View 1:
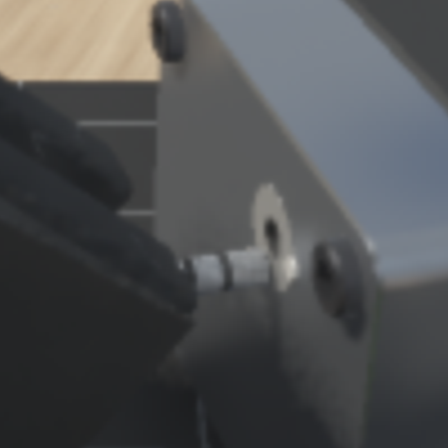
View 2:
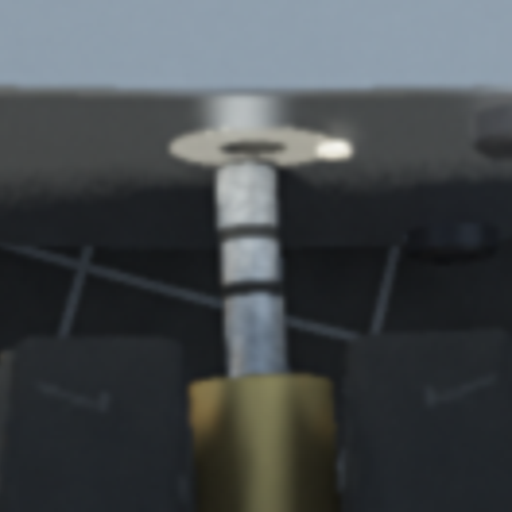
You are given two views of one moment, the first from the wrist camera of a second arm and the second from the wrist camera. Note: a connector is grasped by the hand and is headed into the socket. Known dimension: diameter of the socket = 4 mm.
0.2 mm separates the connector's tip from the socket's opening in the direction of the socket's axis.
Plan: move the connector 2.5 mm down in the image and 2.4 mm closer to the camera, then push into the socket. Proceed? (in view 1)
No. That move goes the wrong way. Tilt the connector's rear end 3 degrees farther from the camera, pivoting on its tip. Shift the connector 2.5 mm up in the image and 2.4 mm closer to the camera. Then guide it straight in.
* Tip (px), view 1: (267, 265)
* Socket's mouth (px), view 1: (273, 237)
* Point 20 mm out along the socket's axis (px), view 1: (65, 271)
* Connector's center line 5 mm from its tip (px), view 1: (217, 273)
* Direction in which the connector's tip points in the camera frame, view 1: [0.96, -0.09, 0.27]
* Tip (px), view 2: (245, 163)
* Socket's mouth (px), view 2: (253, 147)
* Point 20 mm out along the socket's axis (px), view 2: (263, 479)
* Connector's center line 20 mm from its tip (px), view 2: (266, 484)
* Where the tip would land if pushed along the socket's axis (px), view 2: (245, 160)
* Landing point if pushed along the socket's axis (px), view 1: (269, 265)
